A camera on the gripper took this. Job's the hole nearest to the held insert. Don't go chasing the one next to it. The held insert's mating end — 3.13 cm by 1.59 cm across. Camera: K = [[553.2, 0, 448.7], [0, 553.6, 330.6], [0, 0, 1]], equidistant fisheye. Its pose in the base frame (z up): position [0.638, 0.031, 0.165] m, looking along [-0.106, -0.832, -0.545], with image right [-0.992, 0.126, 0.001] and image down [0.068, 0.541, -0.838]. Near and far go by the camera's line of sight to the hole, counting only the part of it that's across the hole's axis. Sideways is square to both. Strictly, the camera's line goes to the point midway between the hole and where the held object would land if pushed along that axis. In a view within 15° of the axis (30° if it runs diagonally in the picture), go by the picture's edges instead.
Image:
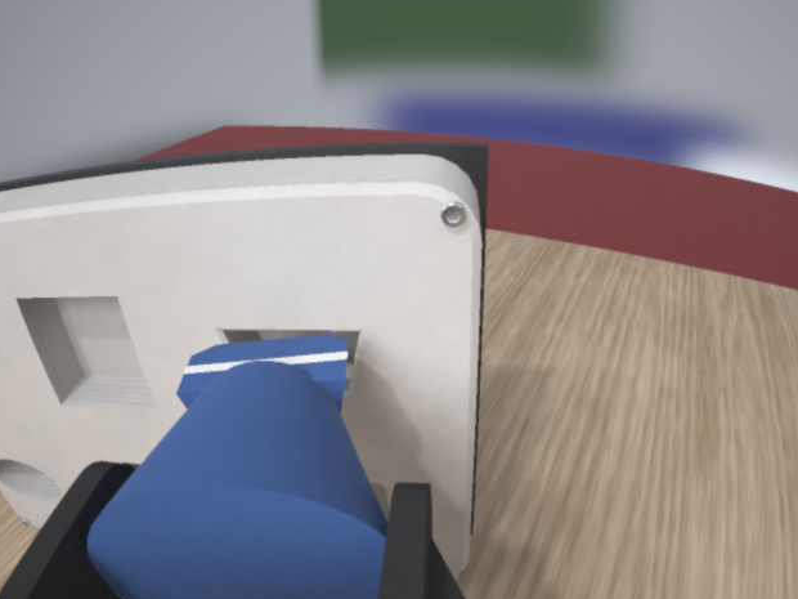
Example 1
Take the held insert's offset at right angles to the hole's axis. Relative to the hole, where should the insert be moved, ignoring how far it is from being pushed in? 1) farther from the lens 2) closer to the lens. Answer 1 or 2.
1
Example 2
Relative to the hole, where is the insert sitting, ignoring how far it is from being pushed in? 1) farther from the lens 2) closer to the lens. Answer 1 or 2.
2
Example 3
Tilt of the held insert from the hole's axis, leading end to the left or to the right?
Left
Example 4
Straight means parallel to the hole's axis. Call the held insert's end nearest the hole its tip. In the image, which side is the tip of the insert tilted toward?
Left
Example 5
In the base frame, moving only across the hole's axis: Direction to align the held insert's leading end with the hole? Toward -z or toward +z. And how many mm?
-z, 6.4 mm
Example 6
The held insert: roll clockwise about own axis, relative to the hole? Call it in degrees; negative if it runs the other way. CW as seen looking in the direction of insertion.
-1
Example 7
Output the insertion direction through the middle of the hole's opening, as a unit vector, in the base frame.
[-0.15, -0.99, 0.00]
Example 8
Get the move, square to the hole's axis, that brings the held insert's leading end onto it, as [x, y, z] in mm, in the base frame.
[0.1, 0.0, -6.4]
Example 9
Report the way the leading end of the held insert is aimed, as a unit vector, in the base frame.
[0.01, -1.00, -0.01]
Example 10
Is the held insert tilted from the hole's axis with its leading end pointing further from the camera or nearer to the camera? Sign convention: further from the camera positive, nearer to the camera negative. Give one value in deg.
5
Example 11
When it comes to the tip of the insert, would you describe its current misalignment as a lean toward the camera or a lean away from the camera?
Away
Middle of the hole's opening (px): (293,363)
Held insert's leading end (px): (278,364)
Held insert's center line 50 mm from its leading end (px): (244,570)
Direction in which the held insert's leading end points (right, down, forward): [-0.13, -0.53, 0.84]
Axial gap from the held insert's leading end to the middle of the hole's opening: 8.8 mm
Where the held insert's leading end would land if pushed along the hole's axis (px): (289,340)
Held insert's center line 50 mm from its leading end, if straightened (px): (196,569)
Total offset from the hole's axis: 6.4 mm
